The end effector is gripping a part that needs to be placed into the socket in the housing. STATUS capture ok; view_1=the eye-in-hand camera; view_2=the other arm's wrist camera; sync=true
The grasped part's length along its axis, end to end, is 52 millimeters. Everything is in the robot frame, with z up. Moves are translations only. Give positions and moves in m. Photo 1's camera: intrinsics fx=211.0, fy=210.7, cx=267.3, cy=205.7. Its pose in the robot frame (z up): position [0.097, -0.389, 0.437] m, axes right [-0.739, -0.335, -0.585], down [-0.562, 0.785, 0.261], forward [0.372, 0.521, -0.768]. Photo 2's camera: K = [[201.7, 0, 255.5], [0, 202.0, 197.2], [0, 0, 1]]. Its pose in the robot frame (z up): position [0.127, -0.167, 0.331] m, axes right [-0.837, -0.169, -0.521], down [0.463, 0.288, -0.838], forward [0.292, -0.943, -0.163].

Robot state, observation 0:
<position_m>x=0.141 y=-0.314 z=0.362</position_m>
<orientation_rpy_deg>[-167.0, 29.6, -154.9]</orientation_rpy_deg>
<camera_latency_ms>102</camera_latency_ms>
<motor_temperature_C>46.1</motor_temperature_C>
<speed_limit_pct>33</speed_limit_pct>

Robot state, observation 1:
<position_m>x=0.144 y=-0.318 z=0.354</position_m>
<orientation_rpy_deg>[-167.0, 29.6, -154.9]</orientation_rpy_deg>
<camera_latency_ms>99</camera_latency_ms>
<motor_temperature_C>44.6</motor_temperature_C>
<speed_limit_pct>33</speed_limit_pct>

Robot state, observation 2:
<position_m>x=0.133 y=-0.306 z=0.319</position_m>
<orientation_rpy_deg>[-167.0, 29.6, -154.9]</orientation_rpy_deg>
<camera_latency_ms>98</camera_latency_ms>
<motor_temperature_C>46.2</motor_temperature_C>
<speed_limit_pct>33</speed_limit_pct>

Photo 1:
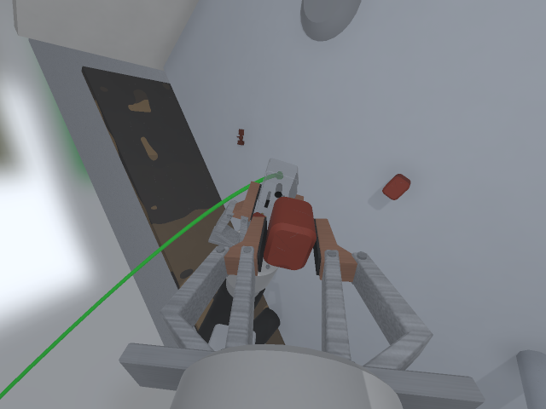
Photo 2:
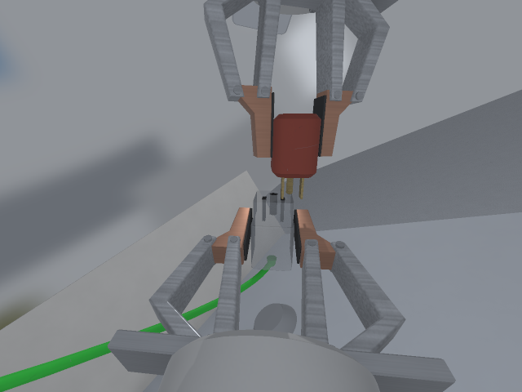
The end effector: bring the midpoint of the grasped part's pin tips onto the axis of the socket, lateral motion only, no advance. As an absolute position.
x=0.143 y=-0.306 z=0.325
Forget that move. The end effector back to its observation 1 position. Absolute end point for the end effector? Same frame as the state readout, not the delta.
x=0.144 y=-0.318 z=0.354
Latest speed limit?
33%
